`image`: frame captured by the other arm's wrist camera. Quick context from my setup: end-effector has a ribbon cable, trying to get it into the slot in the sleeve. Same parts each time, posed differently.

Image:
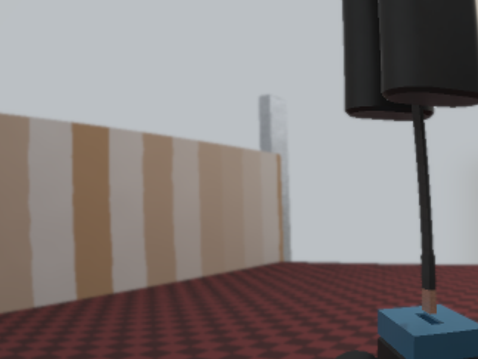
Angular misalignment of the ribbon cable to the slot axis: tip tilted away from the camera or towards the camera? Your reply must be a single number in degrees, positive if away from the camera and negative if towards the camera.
-7

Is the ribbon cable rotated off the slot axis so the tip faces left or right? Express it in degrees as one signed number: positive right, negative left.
+3

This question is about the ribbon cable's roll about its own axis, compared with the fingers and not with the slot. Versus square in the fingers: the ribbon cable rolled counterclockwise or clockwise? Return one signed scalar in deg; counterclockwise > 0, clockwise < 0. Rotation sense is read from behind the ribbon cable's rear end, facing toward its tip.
-17

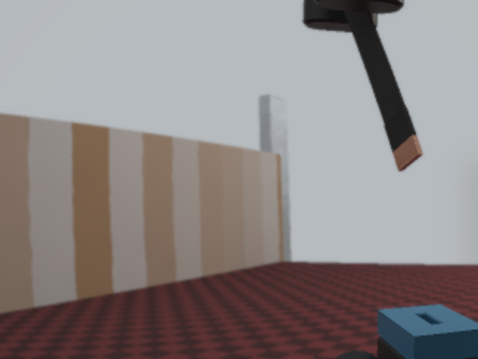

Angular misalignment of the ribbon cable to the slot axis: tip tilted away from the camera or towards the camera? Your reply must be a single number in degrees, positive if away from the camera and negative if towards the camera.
-16

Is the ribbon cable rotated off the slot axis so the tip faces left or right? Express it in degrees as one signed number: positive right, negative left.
+16
